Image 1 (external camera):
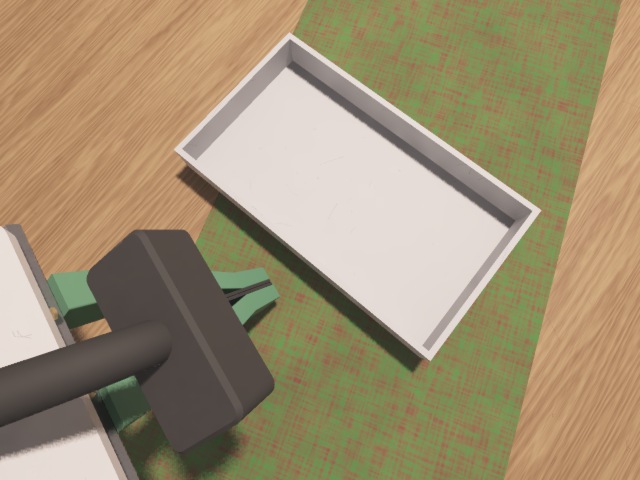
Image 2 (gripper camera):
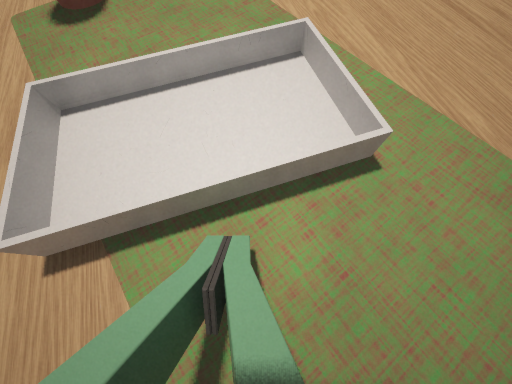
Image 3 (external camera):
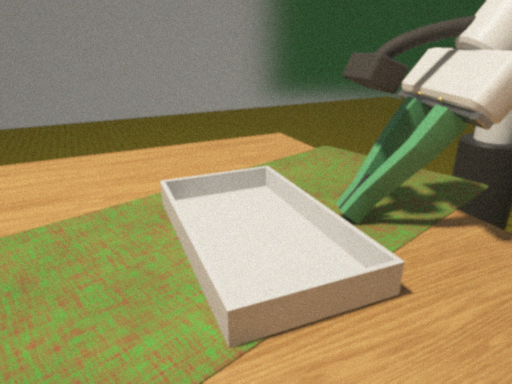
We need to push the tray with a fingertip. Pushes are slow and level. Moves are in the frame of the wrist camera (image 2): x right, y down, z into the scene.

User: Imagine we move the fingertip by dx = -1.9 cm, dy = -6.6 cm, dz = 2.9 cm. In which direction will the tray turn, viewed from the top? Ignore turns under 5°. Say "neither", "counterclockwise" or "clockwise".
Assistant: neither
